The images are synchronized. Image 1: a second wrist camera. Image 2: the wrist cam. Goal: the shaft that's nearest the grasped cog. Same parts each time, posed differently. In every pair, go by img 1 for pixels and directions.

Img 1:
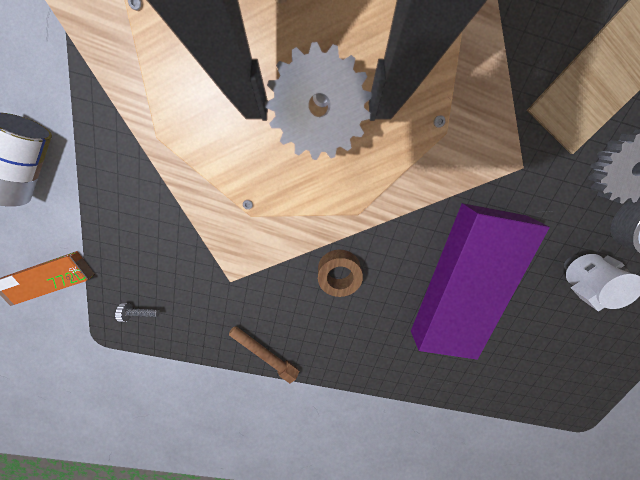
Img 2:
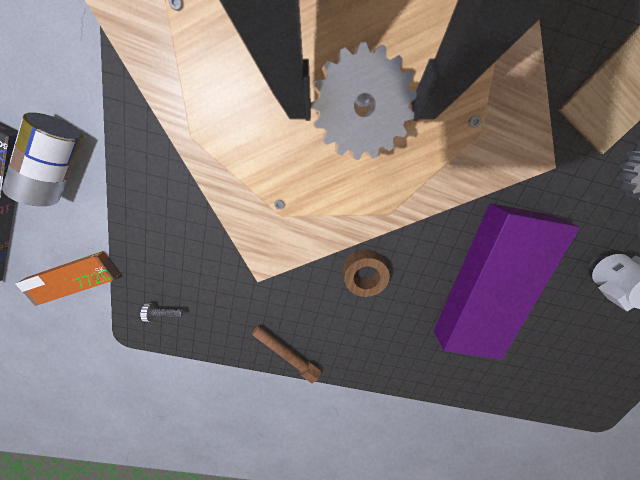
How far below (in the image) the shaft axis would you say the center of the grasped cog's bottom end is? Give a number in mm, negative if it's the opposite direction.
4
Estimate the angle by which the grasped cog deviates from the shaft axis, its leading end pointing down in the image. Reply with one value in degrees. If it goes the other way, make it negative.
0.5
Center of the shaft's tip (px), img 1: [322, 96]
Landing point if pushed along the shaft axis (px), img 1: [317, 106]

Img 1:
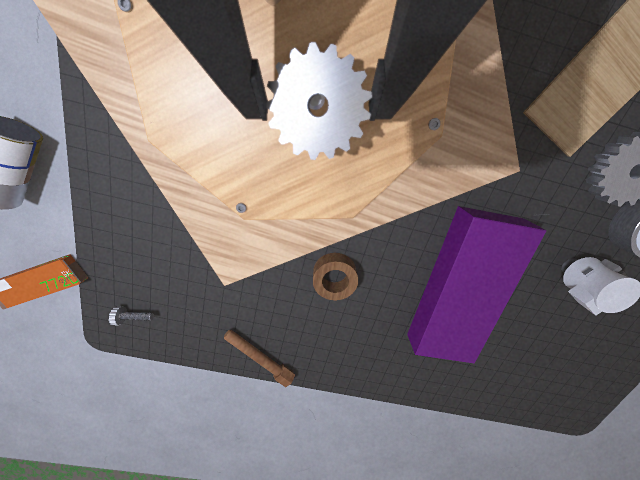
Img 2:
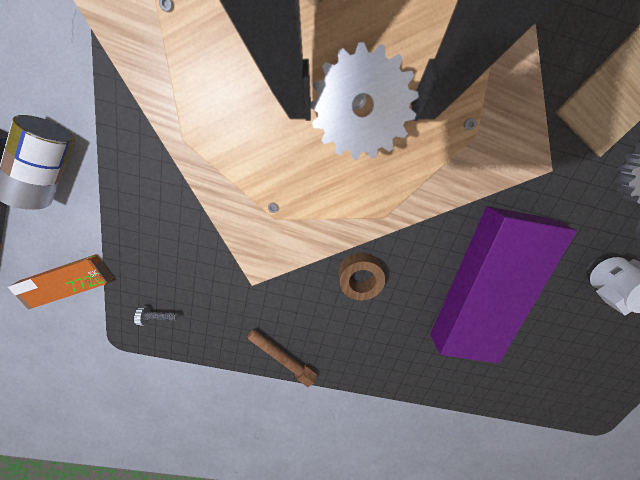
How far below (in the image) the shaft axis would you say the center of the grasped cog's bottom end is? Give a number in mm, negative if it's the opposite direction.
3
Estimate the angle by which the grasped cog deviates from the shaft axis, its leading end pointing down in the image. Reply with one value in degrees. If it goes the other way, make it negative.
0.0
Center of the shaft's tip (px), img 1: [314, 98]
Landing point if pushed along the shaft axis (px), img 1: [319, 105]

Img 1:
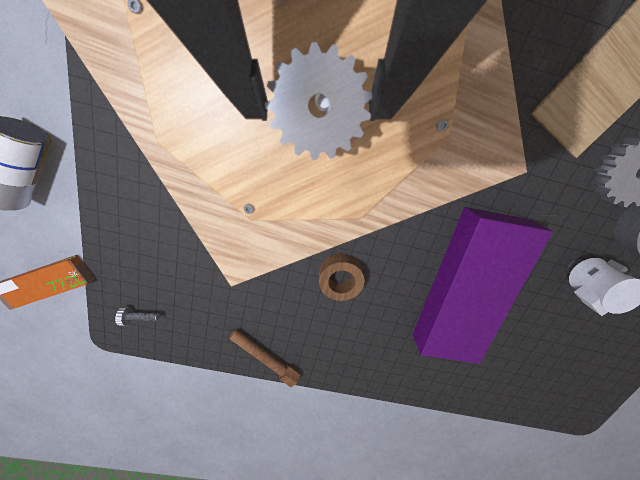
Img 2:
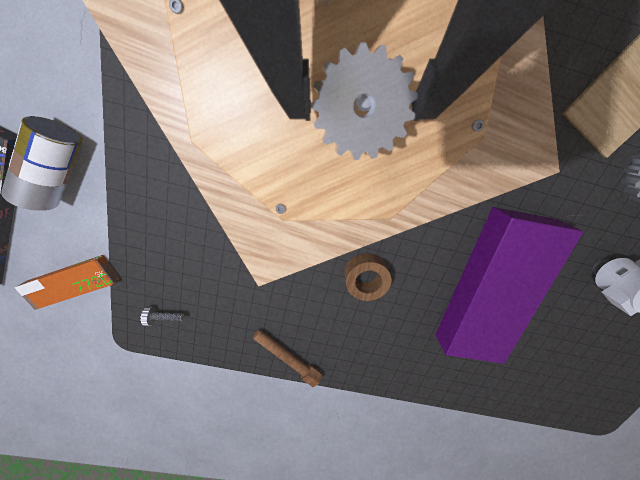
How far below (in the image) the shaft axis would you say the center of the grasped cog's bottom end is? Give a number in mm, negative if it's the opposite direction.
2
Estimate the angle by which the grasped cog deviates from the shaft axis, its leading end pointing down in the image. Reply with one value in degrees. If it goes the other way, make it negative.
-1.6
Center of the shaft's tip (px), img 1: [324, 100]
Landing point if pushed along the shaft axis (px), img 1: [318, 105]

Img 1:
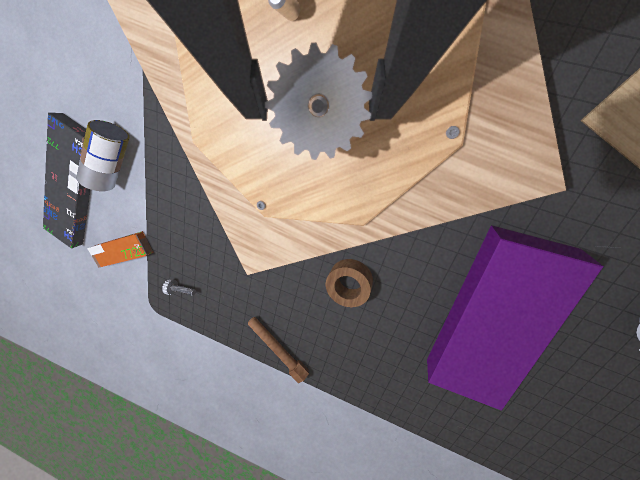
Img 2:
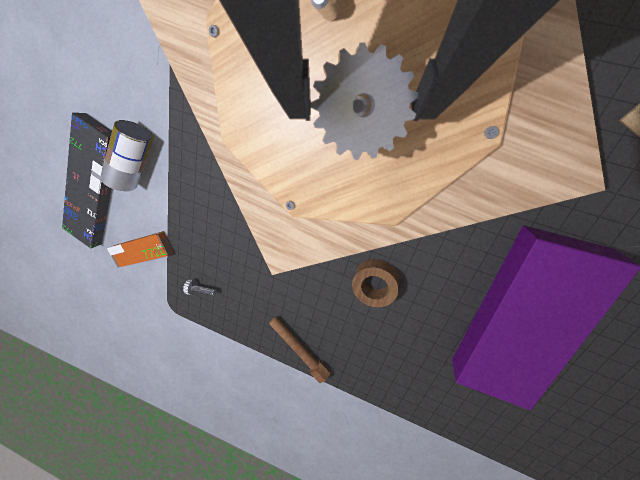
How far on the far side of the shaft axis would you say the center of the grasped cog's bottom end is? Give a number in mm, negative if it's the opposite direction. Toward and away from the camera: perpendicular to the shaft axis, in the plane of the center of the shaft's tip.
-3
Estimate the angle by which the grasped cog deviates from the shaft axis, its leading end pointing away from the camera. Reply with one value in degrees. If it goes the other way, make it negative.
16.9
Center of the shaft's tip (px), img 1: [317, 106]
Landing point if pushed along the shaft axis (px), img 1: [323, 106]

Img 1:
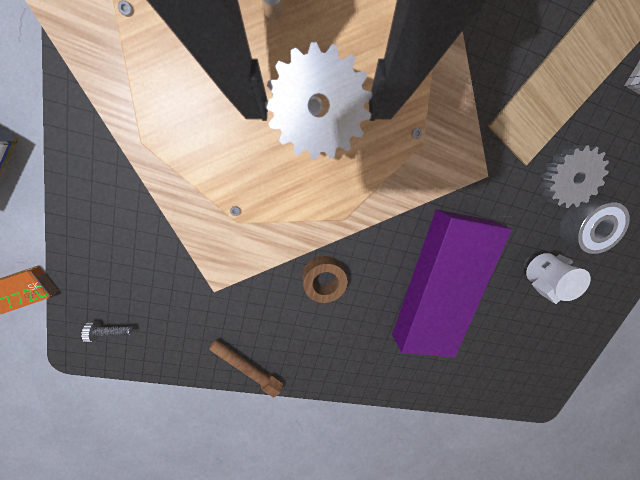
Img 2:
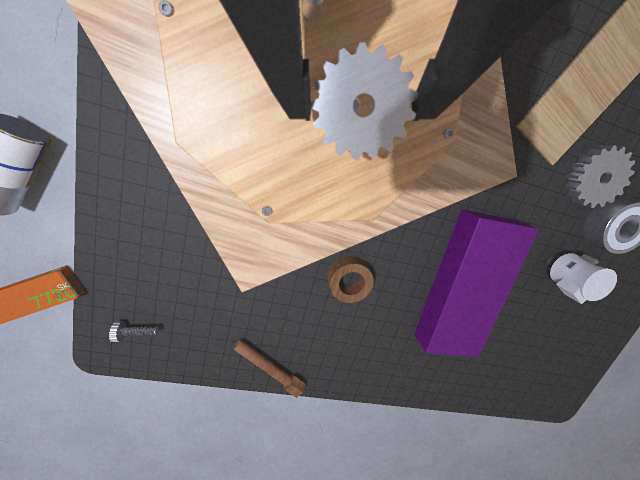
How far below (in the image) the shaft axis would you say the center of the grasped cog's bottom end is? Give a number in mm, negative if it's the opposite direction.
1
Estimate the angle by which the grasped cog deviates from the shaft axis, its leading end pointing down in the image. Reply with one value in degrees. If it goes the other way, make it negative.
-3.3
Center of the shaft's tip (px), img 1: [314, 105]
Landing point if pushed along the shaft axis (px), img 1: [316, 107]
